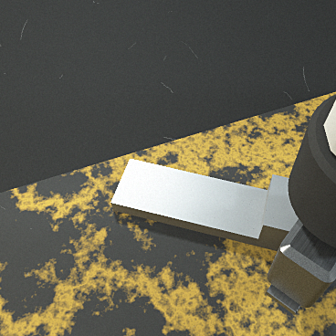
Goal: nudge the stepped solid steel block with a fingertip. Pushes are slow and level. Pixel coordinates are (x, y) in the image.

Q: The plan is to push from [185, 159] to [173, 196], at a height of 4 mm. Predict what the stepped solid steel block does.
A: It slides, and turns counterclockwise by about 25° (seen from above).
